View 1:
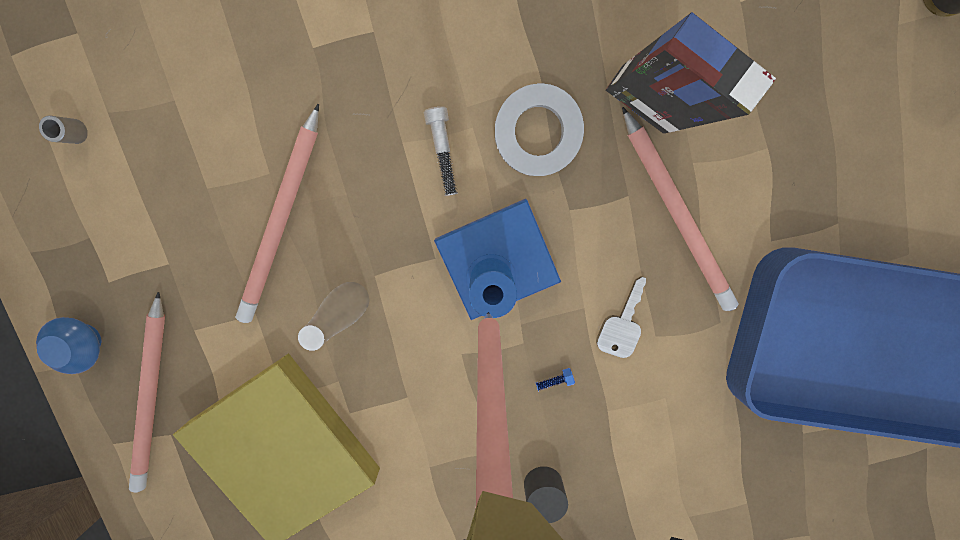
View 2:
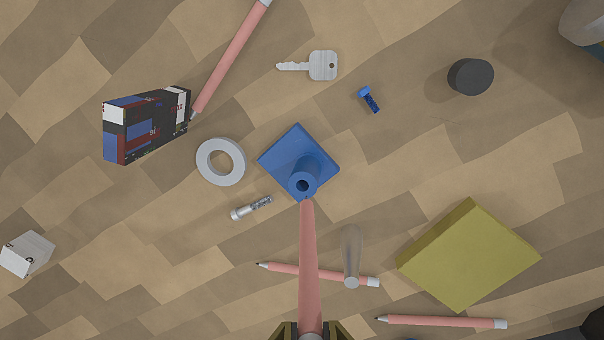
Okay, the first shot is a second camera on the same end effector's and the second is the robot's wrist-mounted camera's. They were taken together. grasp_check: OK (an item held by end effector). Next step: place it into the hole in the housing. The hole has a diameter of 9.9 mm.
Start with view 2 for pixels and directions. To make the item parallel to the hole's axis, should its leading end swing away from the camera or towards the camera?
towards
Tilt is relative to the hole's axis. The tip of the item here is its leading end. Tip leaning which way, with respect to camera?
Away from the camera.
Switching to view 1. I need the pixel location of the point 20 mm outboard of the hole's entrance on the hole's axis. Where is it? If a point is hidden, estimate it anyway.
[494, 306]
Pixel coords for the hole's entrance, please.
[493, 295]
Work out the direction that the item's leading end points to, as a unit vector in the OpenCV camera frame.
[0.00, -0.34, 0.94]
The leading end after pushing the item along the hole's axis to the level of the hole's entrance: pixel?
[487, 304]
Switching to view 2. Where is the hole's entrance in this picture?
[302, 185]
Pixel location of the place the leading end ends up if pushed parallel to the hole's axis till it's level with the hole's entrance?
[309, 187]
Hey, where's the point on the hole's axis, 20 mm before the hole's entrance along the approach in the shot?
[298, 198]
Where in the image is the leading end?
[306, 196]
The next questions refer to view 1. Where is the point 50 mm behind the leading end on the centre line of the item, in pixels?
[490, 374]
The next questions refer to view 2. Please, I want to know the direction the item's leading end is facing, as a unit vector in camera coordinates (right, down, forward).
[0.00, -0.34, 0.94]
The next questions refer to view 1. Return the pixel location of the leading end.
[488, 313]
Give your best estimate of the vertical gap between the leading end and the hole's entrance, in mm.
15 mm
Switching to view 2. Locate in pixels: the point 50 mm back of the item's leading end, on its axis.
[307, 234]
